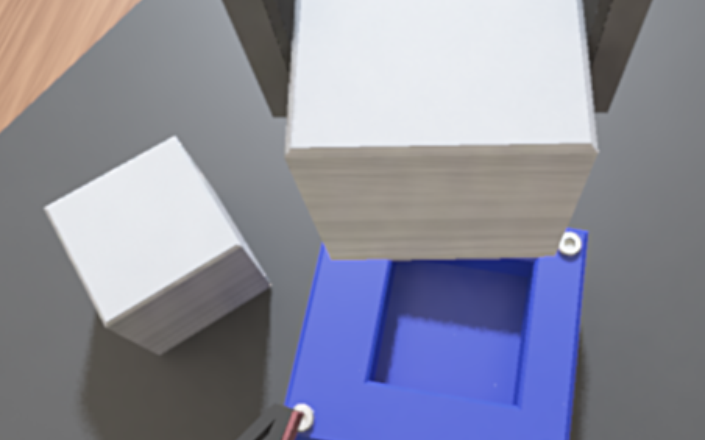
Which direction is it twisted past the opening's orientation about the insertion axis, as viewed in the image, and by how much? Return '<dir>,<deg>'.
counterclockwise,10
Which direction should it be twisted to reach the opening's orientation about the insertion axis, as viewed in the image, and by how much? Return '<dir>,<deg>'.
clockwise,10
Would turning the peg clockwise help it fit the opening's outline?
Yes.
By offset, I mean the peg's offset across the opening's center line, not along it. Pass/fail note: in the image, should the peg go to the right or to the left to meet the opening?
To the right
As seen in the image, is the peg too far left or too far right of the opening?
Too far left
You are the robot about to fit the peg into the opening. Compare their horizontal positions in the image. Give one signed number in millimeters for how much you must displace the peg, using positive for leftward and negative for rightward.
-5 mm
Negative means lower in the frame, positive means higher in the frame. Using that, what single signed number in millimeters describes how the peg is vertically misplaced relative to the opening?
+13 mm
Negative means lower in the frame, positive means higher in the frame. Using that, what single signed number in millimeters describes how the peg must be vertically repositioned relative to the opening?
-13 mm
